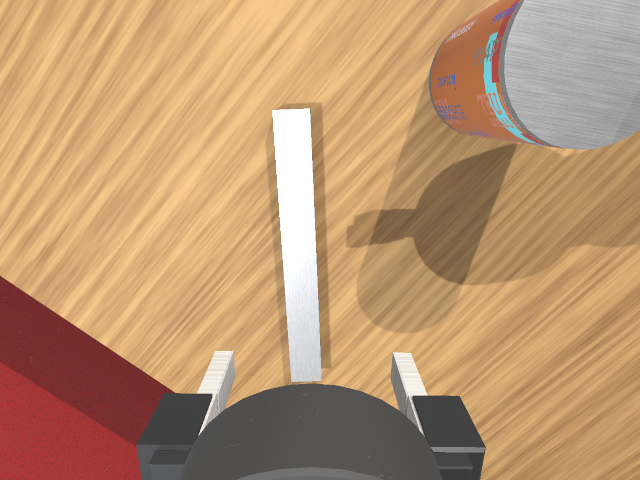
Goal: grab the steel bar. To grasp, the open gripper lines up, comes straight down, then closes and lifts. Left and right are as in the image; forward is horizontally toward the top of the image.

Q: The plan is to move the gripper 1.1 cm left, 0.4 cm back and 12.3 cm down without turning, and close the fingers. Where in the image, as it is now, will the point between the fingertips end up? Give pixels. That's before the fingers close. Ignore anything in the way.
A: (299, 268)

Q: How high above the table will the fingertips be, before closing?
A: 0.7 cm

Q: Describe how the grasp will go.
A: It's held firmly, and lifts cleanly.

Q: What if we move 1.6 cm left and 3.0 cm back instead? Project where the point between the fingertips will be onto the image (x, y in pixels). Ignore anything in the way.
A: (279, 420)

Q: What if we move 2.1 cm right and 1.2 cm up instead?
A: (363, 381)

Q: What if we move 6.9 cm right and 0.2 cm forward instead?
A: (471, 359)

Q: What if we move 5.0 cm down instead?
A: (313, 310)

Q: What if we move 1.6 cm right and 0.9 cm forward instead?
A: (350, 346)

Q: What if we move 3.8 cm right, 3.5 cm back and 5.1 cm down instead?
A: (379, 362)

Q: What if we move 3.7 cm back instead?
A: (313, 432)

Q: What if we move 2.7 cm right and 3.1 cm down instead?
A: (366, 328)
